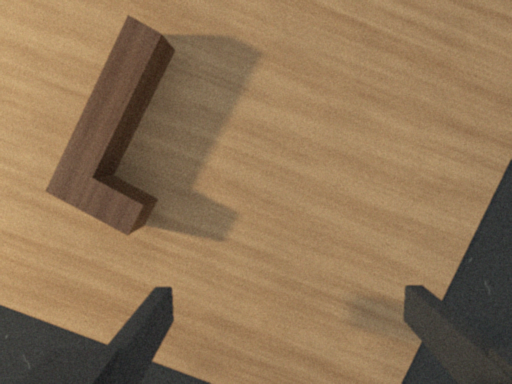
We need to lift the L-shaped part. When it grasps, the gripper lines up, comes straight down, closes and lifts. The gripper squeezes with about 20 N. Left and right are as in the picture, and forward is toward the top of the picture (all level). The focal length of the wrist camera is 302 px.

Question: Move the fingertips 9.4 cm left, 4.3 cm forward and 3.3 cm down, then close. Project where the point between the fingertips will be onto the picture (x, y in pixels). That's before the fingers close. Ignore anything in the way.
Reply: (105, 194)

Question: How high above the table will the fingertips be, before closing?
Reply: 0.7 cm

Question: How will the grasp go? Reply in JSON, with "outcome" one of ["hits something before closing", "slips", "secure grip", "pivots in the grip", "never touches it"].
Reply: {"outcome": "secure grip"}

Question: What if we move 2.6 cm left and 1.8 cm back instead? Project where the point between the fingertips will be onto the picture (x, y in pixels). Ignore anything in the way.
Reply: (227, 341)

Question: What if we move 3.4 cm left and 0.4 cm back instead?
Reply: (207, 310)

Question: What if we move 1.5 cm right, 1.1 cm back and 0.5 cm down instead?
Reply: (320, 320)

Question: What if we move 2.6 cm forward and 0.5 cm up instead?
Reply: (289, 246)

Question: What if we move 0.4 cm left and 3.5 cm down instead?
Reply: (274, 271)
